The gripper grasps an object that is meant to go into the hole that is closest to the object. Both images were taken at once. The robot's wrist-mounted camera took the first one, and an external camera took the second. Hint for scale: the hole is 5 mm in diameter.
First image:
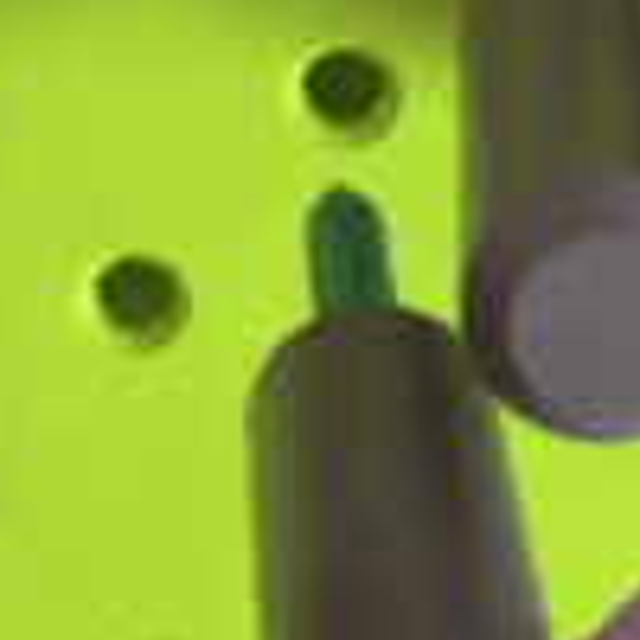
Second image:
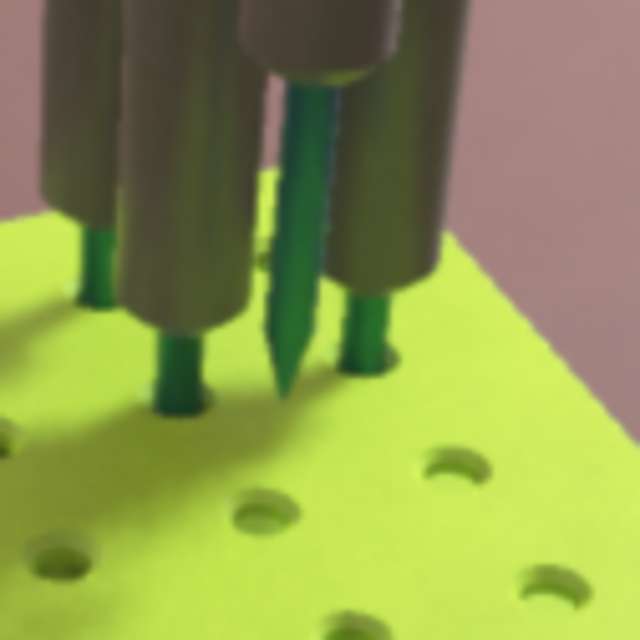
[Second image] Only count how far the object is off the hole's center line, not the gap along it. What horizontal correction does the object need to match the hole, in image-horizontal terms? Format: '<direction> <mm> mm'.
left 1.0 mm
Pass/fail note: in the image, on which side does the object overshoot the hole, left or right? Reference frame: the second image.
Right
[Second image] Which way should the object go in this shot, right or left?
It should go left.
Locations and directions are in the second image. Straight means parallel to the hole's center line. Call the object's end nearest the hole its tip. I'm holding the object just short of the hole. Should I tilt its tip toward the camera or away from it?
Away from the camera.
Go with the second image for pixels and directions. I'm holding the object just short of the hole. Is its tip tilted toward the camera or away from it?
Toward the camera.
